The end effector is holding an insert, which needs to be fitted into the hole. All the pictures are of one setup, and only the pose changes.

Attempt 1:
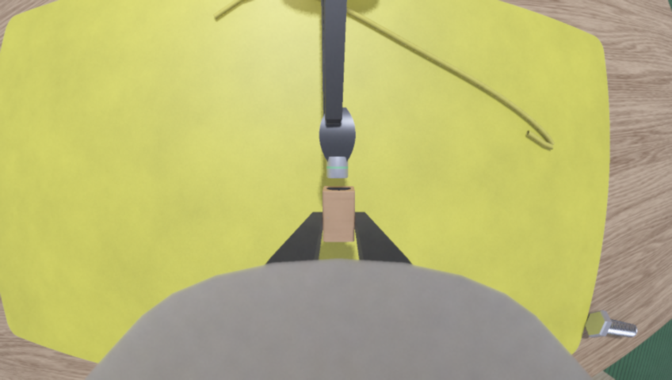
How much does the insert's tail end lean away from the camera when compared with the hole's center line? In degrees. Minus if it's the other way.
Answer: +5

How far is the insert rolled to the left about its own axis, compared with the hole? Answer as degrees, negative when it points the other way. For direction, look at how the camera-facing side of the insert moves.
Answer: +1
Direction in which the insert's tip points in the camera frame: [0.00, 0.99, 0.11]

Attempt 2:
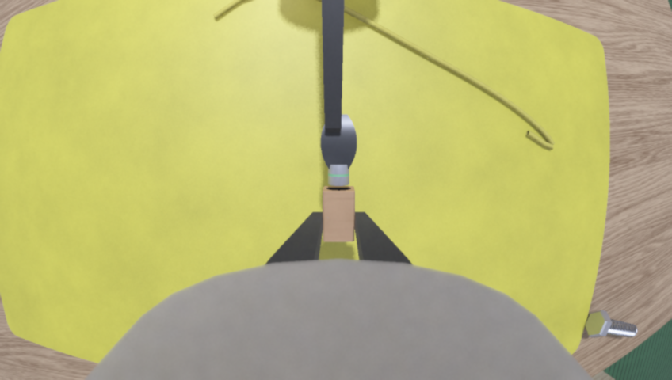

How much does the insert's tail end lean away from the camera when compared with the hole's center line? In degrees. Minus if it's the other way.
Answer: 0

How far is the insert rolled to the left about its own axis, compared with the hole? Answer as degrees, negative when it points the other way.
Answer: 0
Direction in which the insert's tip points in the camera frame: [0.00, 0.98, 0.20]

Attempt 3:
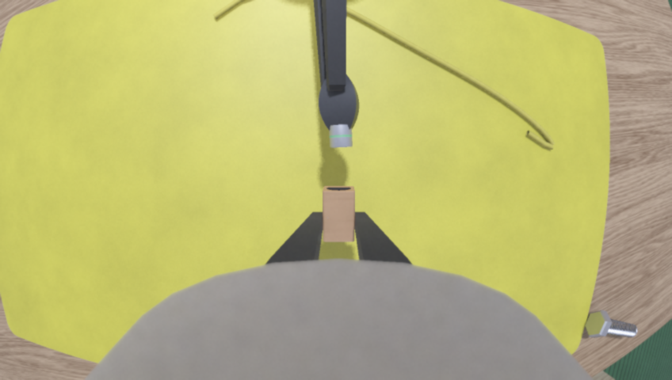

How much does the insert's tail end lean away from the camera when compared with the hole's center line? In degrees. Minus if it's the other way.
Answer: +3

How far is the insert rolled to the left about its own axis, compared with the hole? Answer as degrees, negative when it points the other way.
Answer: +11
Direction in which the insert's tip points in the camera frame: [0.04, 0.99, 0.14]

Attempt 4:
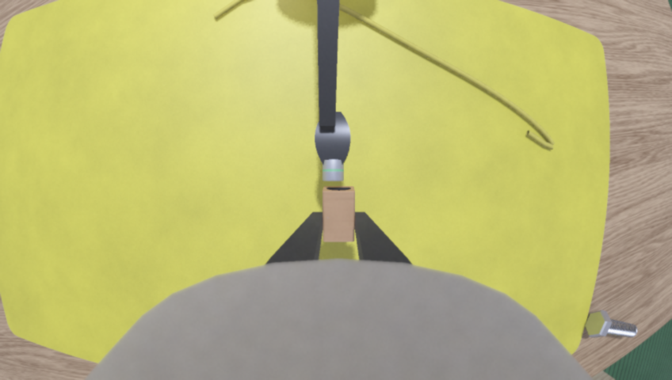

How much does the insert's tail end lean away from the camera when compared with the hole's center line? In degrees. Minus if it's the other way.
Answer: +10

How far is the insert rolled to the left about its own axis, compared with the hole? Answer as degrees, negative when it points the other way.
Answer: +2
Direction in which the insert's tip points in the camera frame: [0.00, 1.00, 0.03]

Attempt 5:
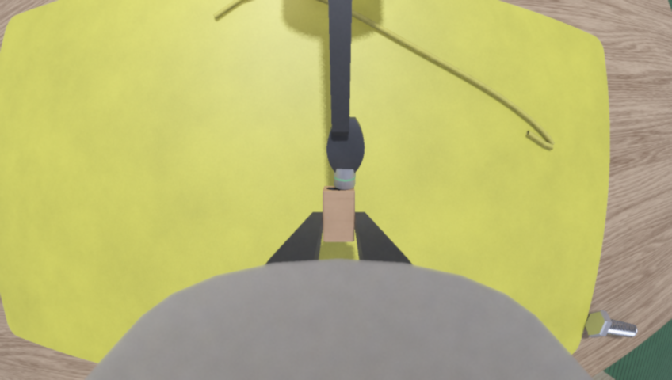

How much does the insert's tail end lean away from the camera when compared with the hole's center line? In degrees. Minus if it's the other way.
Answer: -17

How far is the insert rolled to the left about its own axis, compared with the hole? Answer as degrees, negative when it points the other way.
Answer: +1
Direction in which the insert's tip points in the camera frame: [-0.02, 0.88, 0.47]

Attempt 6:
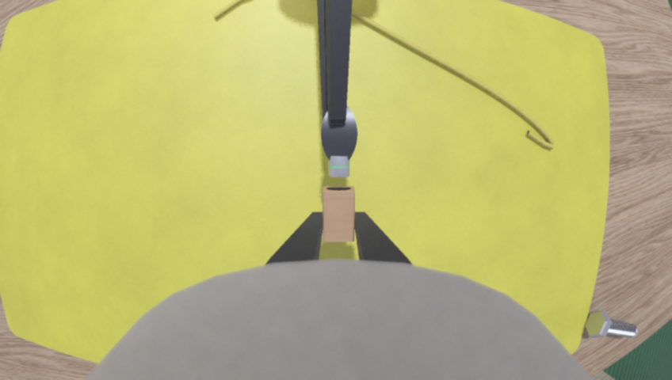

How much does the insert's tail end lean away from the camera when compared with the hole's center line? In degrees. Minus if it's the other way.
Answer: 0

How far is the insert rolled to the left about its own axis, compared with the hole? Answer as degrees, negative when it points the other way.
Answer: 0
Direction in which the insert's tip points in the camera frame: [0.00, 0.98, 0.19]
